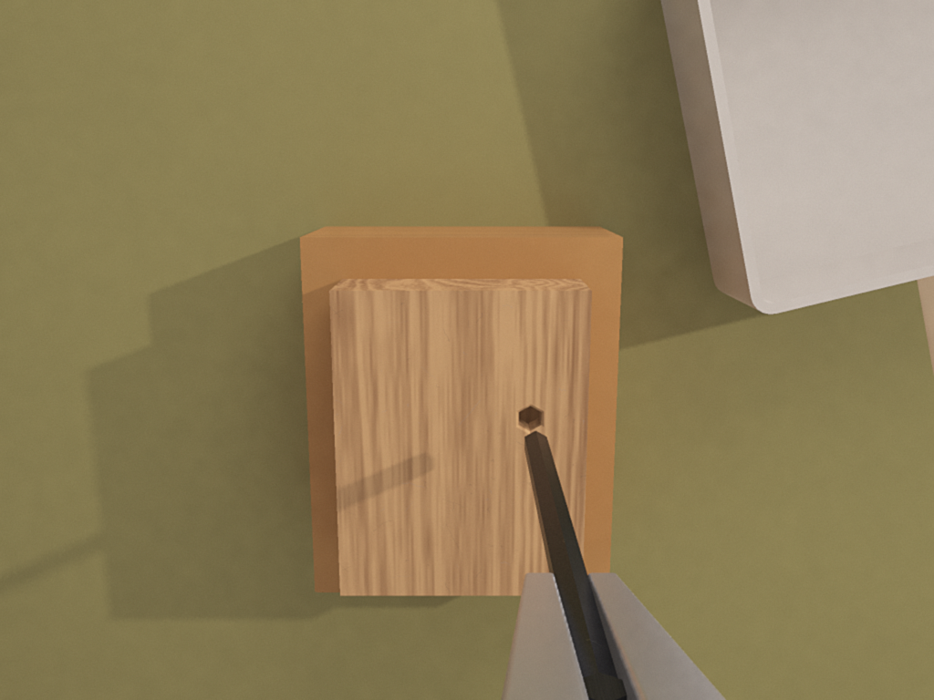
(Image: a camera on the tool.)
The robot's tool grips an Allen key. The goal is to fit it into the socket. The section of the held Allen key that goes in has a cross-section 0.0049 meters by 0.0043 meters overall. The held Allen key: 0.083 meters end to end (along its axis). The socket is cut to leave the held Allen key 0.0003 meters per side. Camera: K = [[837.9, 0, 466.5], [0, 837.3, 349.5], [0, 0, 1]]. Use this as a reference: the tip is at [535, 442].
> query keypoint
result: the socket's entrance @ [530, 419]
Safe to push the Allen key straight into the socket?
Yes. It's lined up and straight, so push it straight in.
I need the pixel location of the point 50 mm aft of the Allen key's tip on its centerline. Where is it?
[565, 563]
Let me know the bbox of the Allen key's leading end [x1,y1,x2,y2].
[524, 430, 546, 453]
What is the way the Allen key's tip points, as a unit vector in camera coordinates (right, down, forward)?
[0.00, -0.21, 0.98]
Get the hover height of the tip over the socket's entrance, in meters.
0.0156 m
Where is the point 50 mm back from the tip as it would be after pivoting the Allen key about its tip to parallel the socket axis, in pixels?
[564, 563]
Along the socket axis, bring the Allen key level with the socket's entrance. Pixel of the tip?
[529, 418]
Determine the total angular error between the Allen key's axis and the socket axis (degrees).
0 degrees
